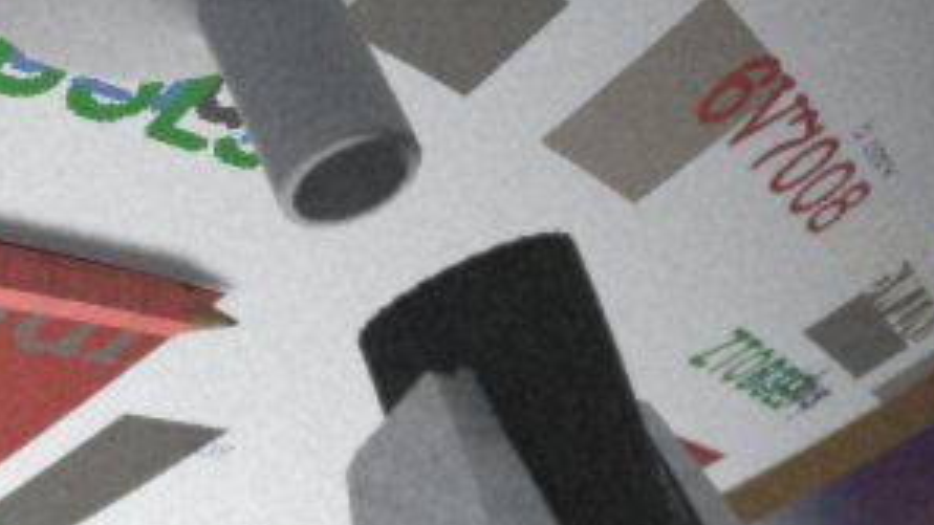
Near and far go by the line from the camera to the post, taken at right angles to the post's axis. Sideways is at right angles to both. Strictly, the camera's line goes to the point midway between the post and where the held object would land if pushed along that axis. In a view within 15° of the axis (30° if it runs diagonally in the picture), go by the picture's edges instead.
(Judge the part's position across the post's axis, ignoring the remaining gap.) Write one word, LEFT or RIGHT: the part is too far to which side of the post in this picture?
RIGHT

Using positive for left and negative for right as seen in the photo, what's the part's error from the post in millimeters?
-5 mm

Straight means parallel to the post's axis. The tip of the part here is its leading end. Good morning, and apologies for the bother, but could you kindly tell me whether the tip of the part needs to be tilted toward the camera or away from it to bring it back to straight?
Away
